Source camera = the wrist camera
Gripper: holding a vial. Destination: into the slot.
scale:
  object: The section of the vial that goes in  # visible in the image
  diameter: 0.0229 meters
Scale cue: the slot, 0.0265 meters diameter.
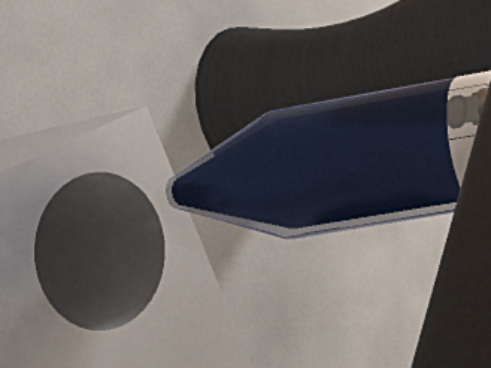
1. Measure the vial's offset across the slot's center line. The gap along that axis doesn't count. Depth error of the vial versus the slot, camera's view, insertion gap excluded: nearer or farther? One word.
farther
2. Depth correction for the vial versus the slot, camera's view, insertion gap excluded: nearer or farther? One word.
nearer
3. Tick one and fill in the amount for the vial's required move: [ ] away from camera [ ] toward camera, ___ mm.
Toward camera, 9.8 mm
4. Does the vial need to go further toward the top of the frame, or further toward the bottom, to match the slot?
Further toward the bottom
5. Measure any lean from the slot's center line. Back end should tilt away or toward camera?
toward
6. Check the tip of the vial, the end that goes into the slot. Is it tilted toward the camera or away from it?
Toward the camera
